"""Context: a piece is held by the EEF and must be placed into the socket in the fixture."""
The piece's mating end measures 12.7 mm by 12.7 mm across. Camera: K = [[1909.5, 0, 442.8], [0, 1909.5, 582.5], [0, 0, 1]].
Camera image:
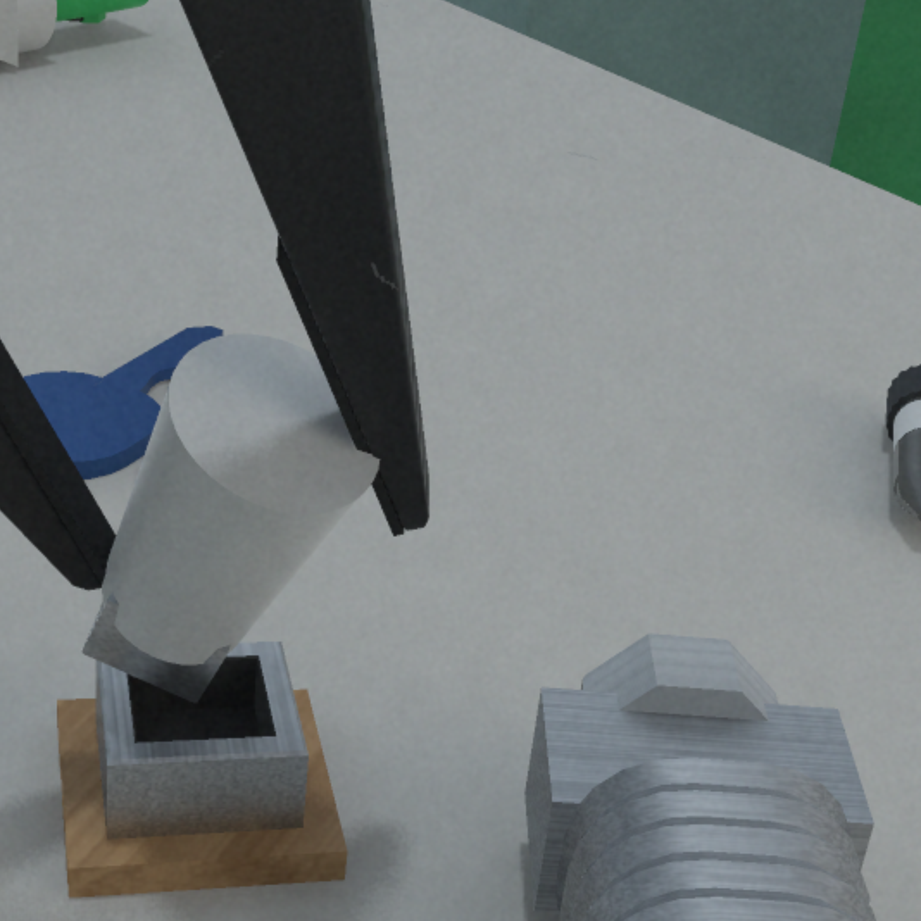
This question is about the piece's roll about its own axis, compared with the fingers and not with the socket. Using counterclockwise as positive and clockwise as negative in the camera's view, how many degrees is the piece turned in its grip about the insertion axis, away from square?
-12°
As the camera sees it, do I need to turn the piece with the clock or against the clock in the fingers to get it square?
against
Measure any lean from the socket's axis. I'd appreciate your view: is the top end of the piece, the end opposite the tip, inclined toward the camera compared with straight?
Yes
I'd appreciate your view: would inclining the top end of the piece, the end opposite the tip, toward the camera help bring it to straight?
No
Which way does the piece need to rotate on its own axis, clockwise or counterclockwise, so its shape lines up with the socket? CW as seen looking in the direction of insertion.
Counterclockwise
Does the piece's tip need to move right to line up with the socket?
Yes
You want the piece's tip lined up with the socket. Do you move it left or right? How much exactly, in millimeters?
4.7 mm right
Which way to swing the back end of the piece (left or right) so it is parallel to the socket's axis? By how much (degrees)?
18° left
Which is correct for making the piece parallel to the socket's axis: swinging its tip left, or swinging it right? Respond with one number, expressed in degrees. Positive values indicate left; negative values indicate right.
-18
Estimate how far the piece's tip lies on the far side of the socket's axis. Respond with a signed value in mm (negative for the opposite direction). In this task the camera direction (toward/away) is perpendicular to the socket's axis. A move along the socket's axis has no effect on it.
2.8
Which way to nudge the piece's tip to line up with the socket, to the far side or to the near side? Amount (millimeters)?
2.8 mm to the near side
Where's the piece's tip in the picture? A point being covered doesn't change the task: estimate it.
(155,635)
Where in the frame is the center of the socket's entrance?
(199,697)
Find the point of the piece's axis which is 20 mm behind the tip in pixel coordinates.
(221,519)
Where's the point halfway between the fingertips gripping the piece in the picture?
(254,541)
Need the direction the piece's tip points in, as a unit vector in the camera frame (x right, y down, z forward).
[-0.42, 0.58, 0.70]
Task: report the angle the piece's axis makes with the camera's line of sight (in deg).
40
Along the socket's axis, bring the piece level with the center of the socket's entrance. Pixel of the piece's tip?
(154,680)
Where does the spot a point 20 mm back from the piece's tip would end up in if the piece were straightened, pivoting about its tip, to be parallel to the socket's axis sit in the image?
(158,467)
